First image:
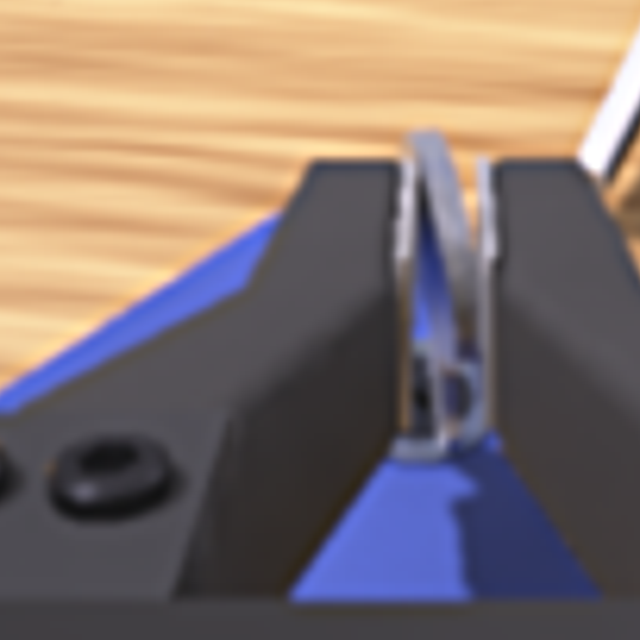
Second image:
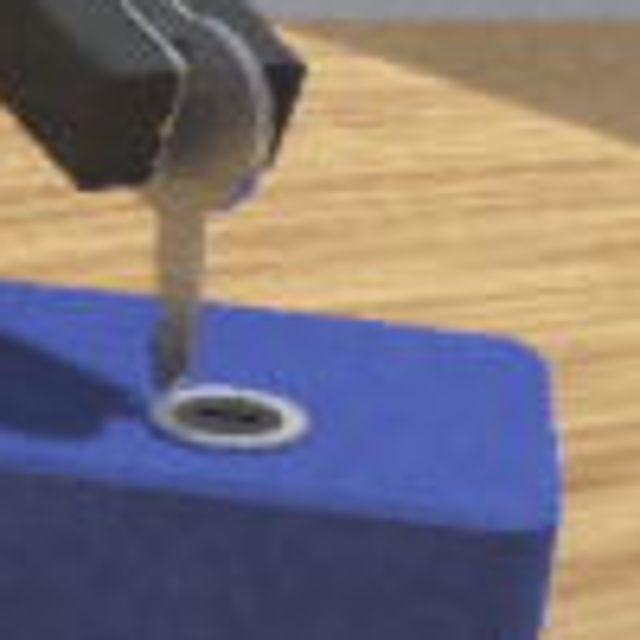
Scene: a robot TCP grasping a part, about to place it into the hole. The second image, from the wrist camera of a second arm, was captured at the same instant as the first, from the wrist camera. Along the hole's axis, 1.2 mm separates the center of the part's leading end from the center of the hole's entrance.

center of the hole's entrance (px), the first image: (419, 397)
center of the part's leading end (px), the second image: (166, 388)
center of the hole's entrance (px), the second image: (228, 415)
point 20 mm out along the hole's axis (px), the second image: (241, 247)

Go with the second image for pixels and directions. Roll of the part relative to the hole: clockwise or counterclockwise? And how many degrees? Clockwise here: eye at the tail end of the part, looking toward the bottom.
Unclear from this view: probably between 46.0° clockwise and 17.0° clockwise. A closer look or another angle would help.
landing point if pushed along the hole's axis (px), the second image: (165, 398)
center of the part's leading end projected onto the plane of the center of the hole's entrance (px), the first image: (448, 451)
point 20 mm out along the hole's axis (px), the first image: (416, 279)

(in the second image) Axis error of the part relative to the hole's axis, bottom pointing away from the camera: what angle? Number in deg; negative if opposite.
-1.9

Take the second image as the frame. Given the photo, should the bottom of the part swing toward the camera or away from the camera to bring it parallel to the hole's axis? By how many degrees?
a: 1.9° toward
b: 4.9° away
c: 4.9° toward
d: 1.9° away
d
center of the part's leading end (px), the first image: (448, 445)

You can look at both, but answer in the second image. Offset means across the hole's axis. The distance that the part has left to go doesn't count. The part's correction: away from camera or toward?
Toward the camera.
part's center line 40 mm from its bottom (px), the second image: (189, 47)

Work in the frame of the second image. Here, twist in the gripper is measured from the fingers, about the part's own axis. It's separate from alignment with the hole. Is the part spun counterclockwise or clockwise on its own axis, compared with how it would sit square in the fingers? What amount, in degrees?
Unclear from this view: probably between 6.0° counterclockwise and 35.0° counterclockwise. I'd look again from closer, or from another side.
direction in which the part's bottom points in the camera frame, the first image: [0.03, 0.71, 0.70]
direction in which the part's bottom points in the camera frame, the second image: [-0.02, 0.94, 0.35]
